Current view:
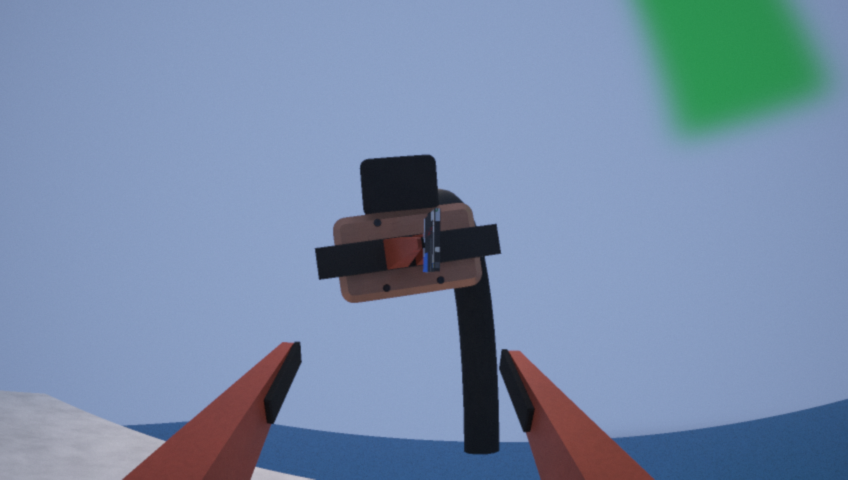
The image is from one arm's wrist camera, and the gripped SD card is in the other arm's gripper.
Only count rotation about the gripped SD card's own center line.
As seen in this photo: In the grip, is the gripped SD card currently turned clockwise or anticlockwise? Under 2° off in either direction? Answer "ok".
clockwise
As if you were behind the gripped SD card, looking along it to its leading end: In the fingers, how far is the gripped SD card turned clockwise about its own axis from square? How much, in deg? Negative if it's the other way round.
-9
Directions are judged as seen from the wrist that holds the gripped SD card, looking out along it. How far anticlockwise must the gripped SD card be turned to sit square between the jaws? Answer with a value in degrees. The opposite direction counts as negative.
-9
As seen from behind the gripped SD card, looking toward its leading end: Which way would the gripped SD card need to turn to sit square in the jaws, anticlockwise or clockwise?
clockwise
